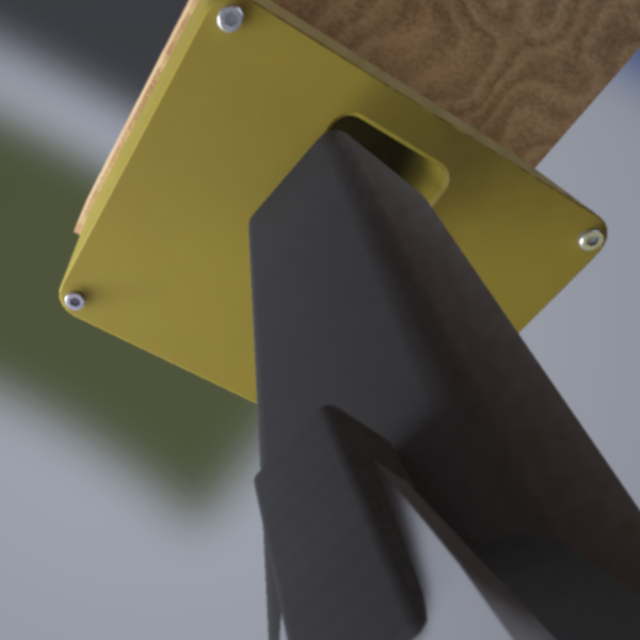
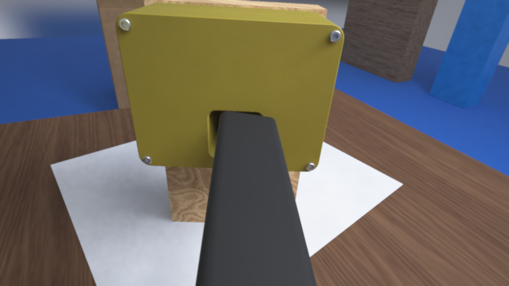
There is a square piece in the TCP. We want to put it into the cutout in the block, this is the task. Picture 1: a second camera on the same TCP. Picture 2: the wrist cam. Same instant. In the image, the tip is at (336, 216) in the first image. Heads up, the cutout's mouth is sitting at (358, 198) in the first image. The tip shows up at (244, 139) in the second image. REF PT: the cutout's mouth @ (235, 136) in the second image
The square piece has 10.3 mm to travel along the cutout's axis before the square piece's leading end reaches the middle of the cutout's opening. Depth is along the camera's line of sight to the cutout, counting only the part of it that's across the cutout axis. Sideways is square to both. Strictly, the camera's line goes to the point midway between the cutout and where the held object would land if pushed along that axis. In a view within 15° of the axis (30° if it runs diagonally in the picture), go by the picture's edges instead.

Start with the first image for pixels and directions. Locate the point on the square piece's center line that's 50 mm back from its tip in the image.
(373, 324)
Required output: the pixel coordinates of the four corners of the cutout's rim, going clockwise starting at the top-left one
(344, 109), (453, 175), (370, 277), (268, 221)
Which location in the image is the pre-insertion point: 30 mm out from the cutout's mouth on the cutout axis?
(387, 248)
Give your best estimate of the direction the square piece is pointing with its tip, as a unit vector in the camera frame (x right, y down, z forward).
[0.09, -0.51, 0.85]
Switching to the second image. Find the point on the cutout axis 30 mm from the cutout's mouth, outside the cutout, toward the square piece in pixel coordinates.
(232, 163)
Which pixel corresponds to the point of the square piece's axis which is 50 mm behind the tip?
(246, 194)
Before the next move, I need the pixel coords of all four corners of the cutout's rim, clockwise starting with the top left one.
(208, 111), (263, 113), (259, 158), (210, 156)
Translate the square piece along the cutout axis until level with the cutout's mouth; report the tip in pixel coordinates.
(245, 130)
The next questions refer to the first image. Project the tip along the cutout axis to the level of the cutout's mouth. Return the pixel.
(329, 201)
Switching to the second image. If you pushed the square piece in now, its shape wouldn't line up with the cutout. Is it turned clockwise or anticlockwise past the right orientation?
It's turned clockwise past it.
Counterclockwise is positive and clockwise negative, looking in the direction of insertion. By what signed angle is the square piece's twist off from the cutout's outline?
-7°
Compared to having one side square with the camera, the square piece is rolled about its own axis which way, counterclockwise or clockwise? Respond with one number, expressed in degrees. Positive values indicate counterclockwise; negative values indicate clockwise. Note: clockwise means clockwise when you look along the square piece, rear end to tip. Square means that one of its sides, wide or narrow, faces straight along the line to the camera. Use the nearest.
-11
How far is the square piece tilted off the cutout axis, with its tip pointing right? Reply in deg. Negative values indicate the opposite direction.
-2
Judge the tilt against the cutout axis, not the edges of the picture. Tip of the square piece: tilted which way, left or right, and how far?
2° to the left
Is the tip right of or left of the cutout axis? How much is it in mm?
Right, 5.8 mm
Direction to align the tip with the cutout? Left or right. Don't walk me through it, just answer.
Left
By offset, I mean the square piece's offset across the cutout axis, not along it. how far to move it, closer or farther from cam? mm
farther, 4.4 mm
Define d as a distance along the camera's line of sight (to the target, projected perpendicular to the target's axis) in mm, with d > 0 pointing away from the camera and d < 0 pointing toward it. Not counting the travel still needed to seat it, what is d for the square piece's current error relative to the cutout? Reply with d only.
-4.4
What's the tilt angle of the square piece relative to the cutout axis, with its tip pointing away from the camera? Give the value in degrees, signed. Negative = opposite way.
+1
